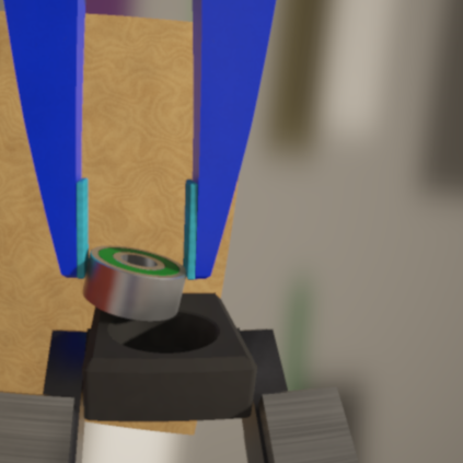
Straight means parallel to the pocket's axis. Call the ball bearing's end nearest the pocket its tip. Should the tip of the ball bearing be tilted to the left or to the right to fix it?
The tip should be tilted to the right.

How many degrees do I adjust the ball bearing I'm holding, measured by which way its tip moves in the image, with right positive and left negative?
11°

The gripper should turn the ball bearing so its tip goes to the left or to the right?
So the tip goes to the right.

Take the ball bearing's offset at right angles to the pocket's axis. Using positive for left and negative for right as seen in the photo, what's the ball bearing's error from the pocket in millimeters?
+9 mm

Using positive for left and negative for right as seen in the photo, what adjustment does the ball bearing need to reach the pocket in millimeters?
-9 mm

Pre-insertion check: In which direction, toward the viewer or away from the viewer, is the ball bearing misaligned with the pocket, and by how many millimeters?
Away from the viewer, 11 mm
